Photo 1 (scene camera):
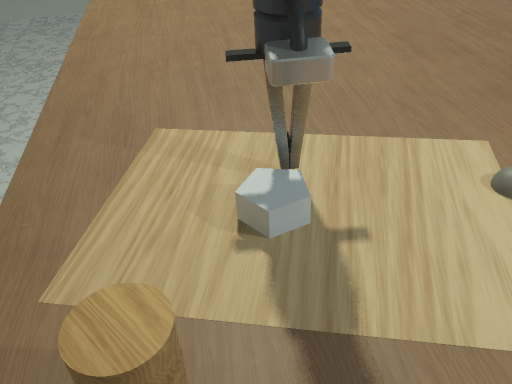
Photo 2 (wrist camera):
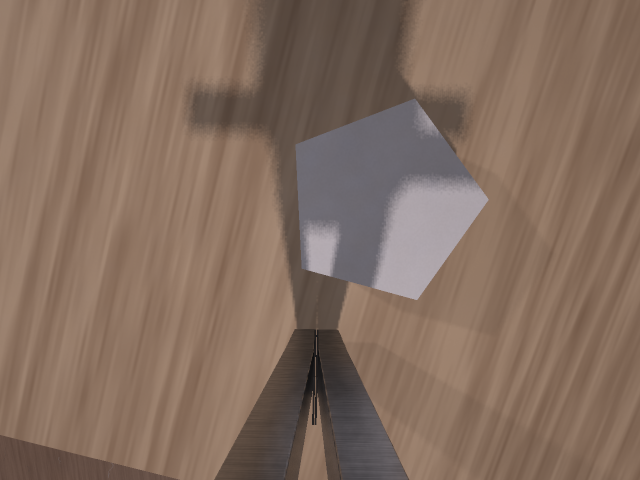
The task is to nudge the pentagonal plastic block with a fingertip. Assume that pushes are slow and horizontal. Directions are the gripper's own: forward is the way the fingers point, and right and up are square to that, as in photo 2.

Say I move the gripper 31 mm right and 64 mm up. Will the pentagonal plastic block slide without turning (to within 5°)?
No
